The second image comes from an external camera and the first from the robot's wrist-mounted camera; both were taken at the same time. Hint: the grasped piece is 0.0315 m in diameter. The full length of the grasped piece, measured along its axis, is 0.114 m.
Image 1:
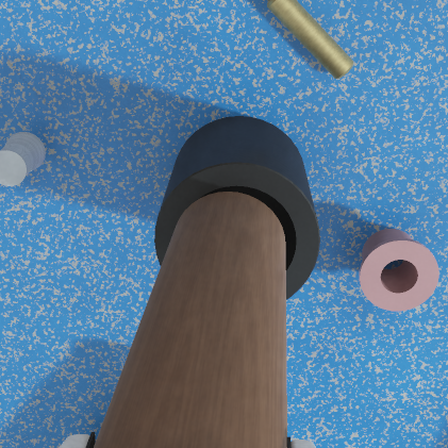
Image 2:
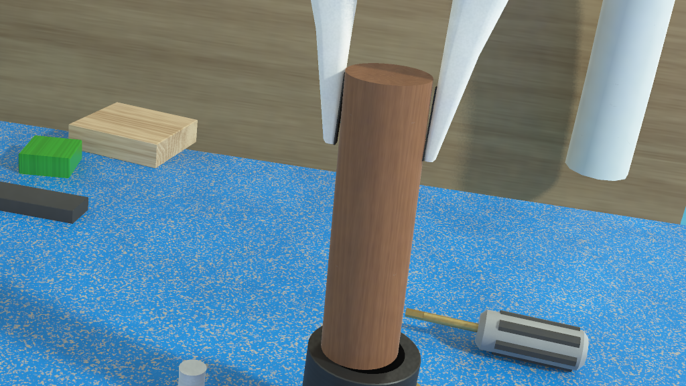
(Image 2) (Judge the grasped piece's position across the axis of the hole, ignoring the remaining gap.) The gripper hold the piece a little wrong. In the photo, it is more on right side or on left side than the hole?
Left side
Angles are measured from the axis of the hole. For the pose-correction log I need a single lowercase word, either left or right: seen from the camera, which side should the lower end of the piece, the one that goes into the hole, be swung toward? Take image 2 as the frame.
left
